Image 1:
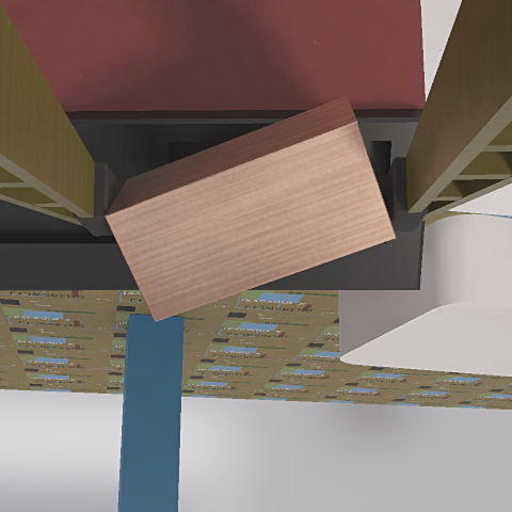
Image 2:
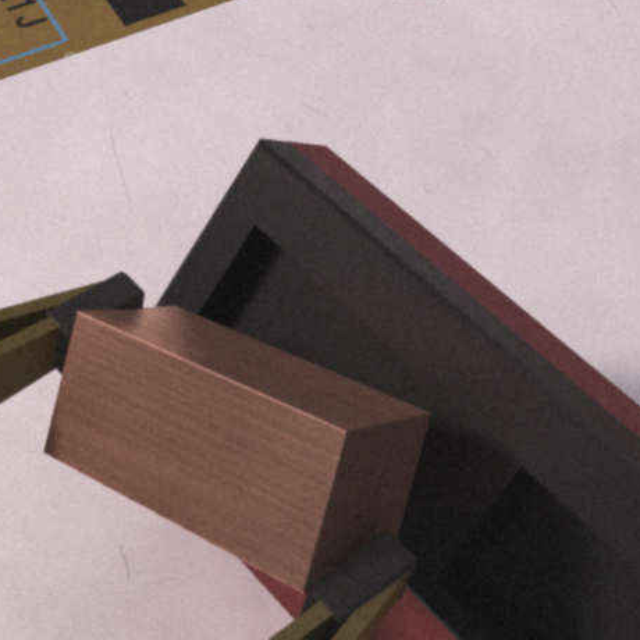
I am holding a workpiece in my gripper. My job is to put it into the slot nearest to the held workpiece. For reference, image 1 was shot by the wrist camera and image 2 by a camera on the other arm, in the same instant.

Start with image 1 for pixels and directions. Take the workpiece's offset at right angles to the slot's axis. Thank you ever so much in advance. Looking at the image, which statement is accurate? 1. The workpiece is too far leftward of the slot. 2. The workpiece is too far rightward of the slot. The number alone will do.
1
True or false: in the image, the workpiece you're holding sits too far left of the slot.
True
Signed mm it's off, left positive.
5.7 mm
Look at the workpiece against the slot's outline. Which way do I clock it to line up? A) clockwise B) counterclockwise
A
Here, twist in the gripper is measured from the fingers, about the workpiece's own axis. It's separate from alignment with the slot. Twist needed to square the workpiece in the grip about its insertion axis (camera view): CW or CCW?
CW
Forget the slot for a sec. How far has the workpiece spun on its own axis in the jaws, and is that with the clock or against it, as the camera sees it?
20 degrees against the clock
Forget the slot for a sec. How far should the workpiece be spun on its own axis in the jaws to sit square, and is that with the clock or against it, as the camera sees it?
20 degrees with the clock
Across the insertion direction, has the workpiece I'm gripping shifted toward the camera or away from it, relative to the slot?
It has shifted toward the camera.
